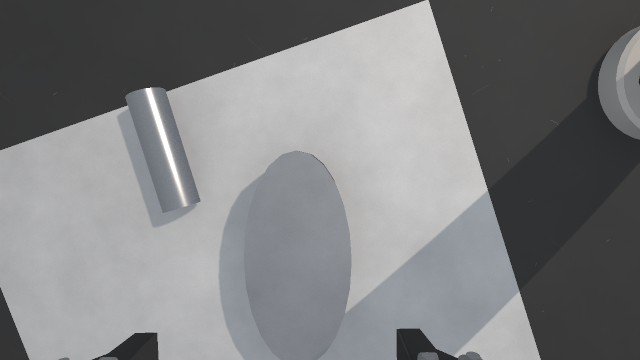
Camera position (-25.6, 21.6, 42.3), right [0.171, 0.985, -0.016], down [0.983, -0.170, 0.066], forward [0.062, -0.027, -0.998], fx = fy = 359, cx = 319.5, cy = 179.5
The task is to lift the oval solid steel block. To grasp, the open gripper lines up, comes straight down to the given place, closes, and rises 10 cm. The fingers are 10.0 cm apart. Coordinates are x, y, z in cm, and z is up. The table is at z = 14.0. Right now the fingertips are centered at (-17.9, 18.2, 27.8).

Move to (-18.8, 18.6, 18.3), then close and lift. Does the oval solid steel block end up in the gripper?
No.
